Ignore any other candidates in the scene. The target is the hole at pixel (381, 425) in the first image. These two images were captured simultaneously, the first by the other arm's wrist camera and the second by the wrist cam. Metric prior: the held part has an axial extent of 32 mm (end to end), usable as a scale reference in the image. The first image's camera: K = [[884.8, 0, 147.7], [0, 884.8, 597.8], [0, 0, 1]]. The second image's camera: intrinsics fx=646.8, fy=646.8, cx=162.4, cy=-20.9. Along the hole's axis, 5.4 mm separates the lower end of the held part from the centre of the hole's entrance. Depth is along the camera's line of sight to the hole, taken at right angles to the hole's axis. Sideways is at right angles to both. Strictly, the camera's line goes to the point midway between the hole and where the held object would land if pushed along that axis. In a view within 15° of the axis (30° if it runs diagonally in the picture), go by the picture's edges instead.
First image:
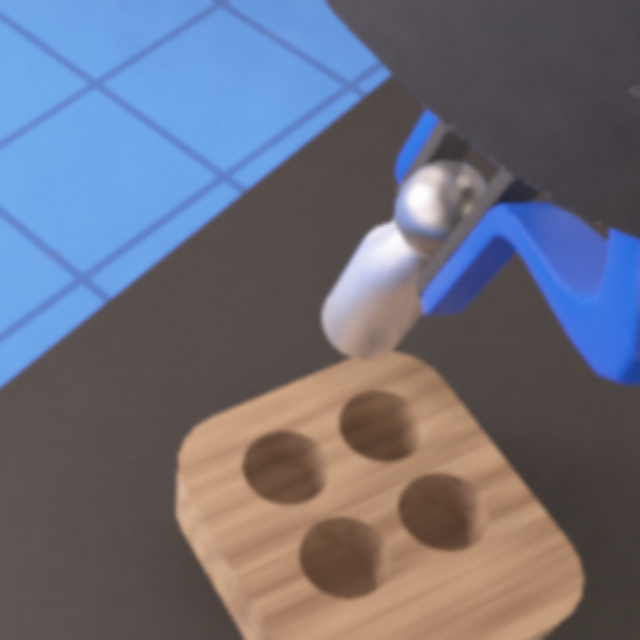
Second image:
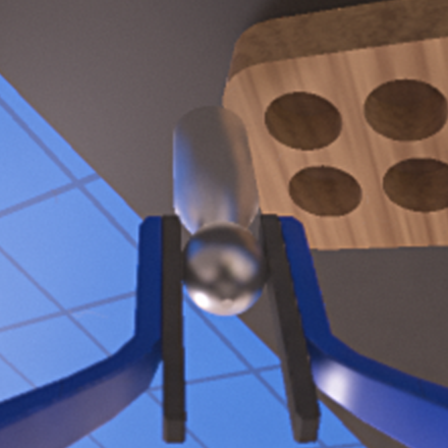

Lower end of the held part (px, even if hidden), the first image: (360, 323)
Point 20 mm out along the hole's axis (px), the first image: (418, 334)
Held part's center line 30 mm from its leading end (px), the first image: (454, 194)
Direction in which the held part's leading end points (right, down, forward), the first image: [-0.13, 0.20, 0.97]
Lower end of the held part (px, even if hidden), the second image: (209, 134)
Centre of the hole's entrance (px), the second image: (302, 121)
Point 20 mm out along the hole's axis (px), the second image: (296, 218)
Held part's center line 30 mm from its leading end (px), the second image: (225, 288)
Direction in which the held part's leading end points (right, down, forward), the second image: [0.00, -0.41, 0.91]
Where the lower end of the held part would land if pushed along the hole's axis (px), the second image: (214, 113)
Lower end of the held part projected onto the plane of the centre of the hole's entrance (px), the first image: (353, 347)
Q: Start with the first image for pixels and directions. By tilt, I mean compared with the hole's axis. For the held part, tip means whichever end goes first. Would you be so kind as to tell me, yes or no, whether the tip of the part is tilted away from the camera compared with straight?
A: Yes
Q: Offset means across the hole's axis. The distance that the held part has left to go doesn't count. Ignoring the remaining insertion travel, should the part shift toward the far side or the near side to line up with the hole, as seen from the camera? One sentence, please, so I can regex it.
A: It should shift toward the near side.
